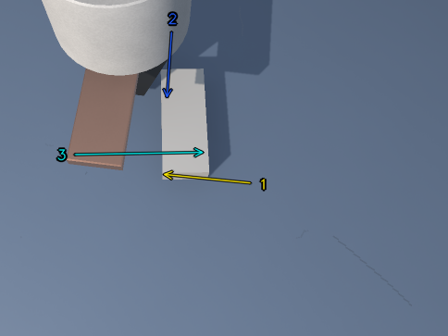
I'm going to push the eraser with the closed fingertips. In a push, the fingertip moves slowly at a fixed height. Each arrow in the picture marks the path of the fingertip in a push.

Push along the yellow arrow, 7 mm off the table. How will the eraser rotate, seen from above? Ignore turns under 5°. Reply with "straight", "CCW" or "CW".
CW
